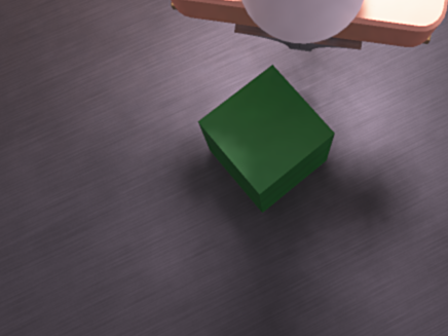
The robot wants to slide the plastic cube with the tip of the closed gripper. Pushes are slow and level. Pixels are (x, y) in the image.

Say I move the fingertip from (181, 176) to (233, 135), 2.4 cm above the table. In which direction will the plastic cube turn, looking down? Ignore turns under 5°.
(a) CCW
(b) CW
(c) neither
b
